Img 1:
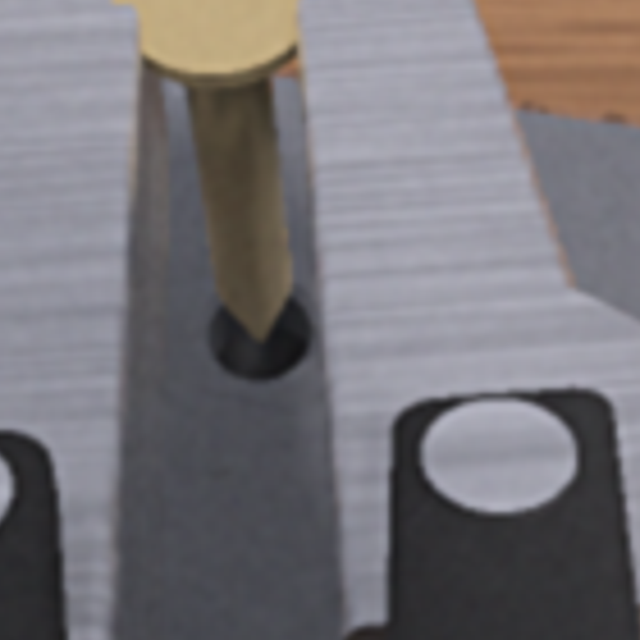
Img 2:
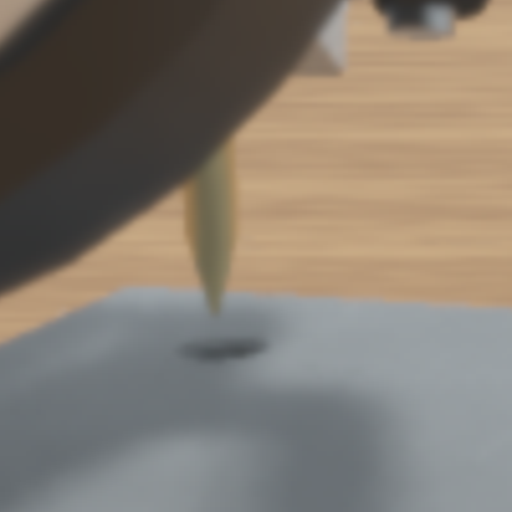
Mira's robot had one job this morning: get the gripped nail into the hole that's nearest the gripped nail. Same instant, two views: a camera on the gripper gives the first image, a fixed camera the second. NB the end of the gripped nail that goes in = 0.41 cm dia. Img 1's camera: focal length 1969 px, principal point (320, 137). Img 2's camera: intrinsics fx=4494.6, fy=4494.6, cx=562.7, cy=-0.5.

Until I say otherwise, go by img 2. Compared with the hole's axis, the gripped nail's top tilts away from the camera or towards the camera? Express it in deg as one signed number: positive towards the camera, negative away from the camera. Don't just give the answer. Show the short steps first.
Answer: If it were straight, the gripped nail would be seen about 77° from end-on
It's seen about 79° from end-on
Its top leans 79 - 77 = 2° away from the camera, so its tip points towards the camera
=> -2
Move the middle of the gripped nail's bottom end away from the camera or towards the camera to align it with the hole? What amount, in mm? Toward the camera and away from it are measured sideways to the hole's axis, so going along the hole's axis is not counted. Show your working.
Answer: Img 2: tip at (215, 313), hole at (222, 348)
Img 1: tip at (260, 336), hole at (259, 329)
Let g be the gap along the axis, d the offset away from img 2's camera, and s the offset to the right in img 2
s ≈ -0.4 mm
In img 2 it looks 2.6 mm out along the axis: 0.97 g + 0.23 d = 2.6
In img 1 it looks -0.4 mm out along the axis: 0.46 g + 0.87 d + 0.16 s = -0.4
Solving: g = 3.2 mm, d = -2.1 mm
=> 2.1 mm away
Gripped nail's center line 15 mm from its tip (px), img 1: (242, 190)
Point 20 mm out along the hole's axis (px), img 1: (234, 141)
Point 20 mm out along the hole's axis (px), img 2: (208, 86)
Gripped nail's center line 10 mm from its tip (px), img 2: (209, 181)
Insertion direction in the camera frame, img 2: [0.04, 0.99, 0.16]
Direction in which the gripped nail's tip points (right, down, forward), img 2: [0.03, 0.99, 0.13]
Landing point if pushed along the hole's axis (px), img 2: (217, 355)
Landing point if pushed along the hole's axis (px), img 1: (263, 362)
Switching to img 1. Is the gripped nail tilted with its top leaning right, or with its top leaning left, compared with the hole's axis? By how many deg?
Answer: 0°
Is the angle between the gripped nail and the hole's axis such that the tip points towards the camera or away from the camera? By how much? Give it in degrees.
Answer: 2° towards
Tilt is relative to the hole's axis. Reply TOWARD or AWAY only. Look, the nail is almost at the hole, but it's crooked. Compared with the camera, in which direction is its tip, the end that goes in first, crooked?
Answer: TOWARD
